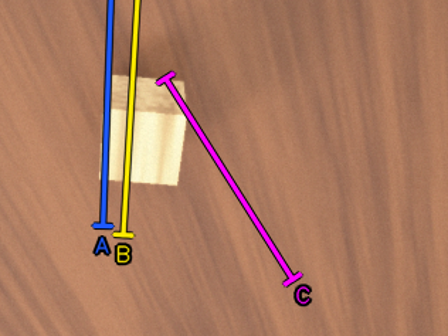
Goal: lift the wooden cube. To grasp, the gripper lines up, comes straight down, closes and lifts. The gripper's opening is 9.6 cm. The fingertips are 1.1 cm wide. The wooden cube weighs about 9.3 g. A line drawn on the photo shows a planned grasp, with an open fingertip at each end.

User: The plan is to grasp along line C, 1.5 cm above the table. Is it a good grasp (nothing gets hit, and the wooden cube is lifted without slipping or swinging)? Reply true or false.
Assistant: false
